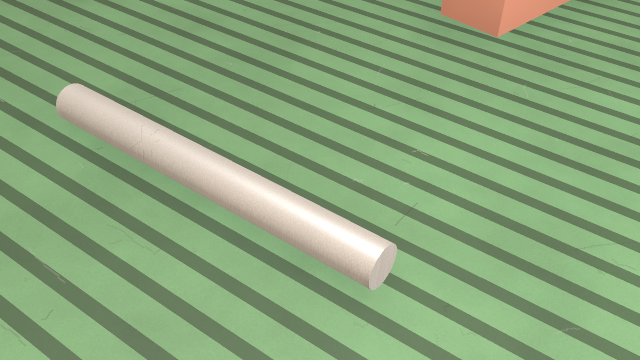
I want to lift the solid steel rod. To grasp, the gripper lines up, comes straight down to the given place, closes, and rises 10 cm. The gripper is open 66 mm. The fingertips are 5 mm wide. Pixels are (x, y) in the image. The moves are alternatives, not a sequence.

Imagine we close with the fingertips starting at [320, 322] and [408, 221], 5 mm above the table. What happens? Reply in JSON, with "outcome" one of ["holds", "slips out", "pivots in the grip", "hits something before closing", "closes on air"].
{"outcome": "pivots in the grip"}

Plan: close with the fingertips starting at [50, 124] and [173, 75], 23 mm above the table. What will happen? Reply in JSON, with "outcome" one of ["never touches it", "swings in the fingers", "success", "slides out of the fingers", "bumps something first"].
{"outcome": "never touches it"}

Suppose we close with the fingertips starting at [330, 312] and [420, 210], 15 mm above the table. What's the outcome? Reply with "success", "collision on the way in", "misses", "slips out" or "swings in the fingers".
slips out
